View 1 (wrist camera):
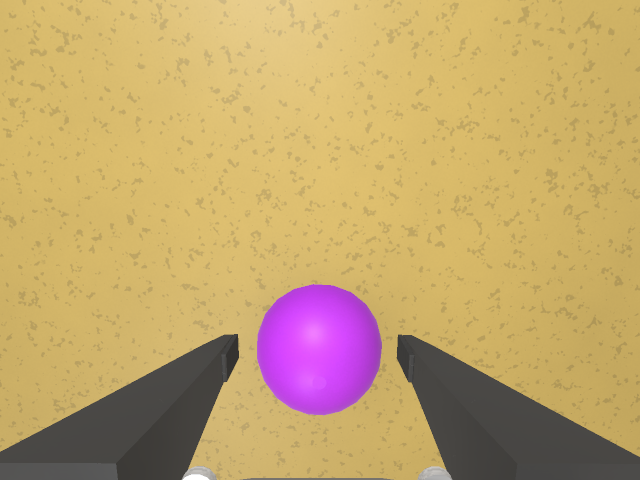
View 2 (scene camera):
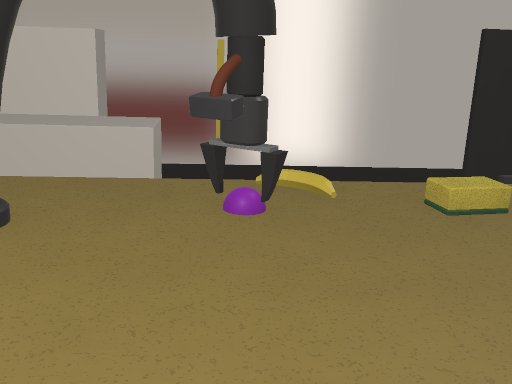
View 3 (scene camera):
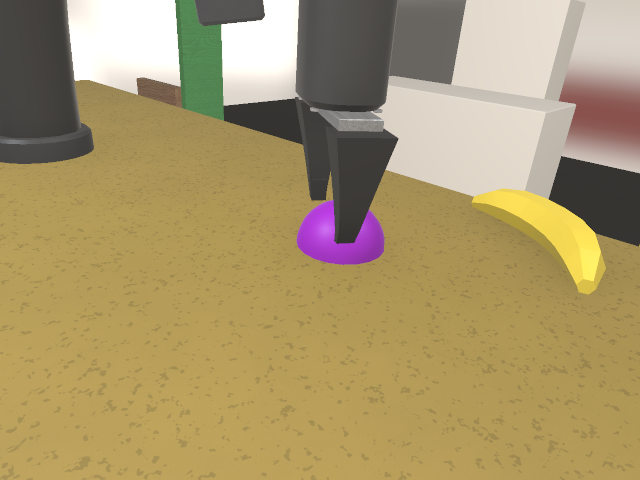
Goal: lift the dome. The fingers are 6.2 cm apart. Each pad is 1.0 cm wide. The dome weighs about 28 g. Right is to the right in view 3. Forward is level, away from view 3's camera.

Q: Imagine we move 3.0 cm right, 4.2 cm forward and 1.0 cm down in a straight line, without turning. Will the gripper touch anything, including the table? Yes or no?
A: Yes
